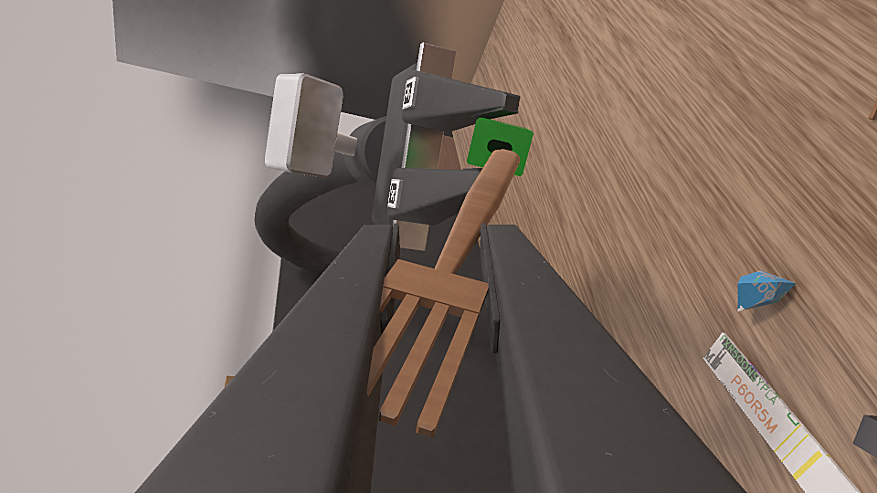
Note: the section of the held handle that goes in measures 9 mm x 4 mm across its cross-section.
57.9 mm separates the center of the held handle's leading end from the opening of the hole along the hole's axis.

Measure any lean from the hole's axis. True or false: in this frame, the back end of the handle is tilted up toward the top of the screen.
False
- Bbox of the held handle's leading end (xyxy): [499, 149, 516, 158]

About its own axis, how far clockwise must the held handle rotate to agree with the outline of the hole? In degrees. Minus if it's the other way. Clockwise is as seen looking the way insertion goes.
2

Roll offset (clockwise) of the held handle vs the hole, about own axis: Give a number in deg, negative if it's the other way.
-2
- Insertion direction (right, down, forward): [0.08, -0.24, 0.97]

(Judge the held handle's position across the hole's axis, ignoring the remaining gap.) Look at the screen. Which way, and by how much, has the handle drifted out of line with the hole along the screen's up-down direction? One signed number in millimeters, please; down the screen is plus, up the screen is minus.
-1.6 mm

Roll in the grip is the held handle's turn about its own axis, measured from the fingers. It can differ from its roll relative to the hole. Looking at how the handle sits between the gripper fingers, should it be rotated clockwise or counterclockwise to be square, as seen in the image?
Counterclockwise

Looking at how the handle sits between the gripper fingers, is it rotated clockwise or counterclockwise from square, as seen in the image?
Clockwise
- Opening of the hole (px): (499, 147)
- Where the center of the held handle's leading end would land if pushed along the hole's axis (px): (504, 143)
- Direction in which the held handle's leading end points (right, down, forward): [0.26, -0.45, 0.85]
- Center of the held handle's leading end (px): (507, 154)
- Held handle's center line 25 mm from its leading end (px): (493, 181)
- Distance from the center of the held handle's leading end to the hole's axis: 2.6 mm
